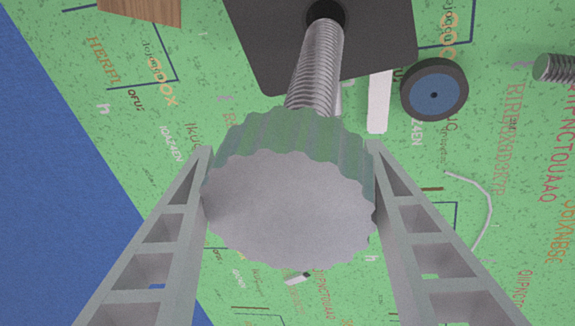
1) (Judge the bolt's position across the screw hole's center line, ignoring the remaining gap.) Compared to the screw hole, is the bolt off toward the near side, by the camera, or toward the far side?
Toward the far side, 4.1 mm.
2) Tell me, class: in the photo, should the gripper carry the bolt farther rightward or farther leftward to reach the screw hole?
It should carry it farther leftward.
